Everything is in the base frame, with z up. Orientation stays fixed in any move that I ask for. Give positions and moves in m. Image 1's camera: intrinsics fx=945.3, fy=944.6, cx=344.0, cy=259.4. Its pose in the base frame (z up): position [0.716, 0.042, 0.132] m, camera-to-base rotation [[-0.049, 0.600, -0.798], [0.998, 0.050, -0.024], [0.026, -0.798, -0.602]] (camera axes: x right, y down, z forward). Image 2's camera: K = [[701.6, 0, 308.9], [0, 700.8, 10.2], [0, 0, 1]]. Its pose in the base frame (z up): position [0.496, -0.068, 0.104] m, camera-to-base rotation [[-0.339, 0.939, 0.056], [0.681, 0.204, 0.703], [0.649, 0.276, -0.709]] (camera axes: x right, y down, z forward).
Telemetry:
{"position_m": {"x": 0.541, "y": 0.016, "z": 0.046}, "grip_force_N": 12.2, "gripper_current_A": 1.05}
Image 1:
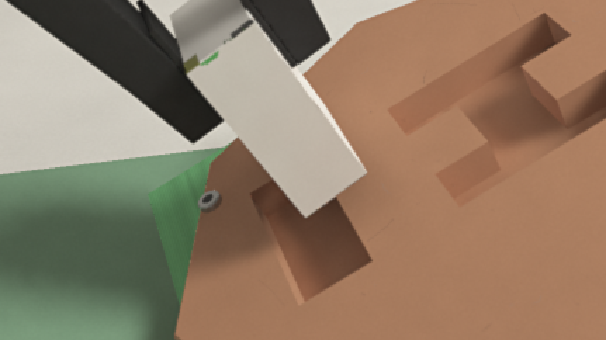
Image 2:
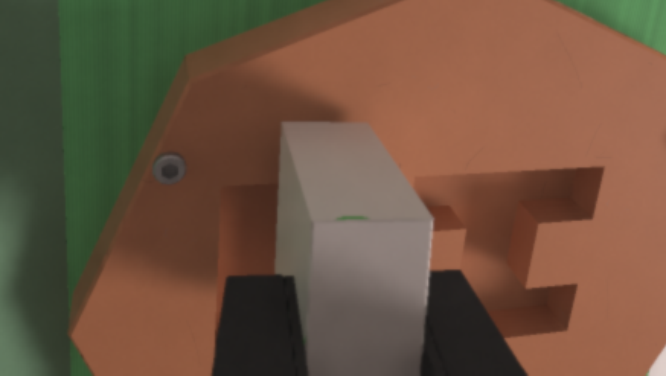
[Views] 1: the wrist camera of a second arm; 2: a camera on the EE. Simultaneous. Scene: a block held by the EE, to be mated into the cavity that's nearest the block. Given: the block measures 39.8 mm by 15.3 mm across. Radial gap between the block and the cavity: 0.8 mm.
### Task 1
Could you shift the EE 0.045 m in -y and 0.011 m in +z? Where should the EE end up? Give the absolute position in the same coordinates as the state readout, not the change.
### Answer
{"x": 0.541, "y": -0.029, "z": 0.057}
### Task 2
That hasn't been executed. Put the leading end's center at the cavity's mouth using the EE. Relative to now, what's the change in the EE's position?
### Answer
{"x": 0.015, "y": -0.001, "z": -0.008}
